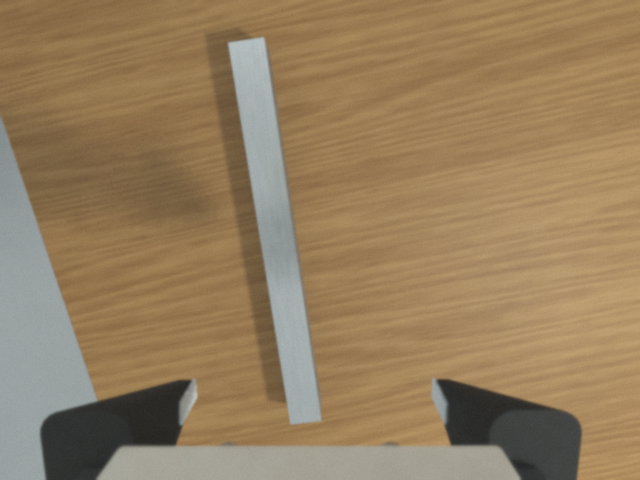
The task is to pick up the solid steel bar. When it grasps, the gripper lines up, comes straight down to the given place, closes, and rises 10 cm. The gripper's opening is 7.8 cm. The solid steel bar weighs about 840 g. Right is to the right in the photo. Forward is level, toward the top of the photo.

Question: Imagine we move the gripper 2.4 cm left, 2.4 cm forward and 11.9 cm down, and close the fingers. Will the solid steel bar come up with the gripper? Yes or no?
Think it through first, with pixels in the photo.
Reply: Open fingertips: (211, 249) and (342, 248)
Their height above the table: 1.8 cm
Way in: clear.
The fingers overlap it by 0.6 cm from their tips.
Width at the pads: 2.0 cm
Once gripped, the pads press on it about 5° from head-on.
Weight: about 840 g
Center of mass: (280, 242), 0.3 cm horizontally from the middle of where it's gripped
The pads can hold that.
Answer: Yes
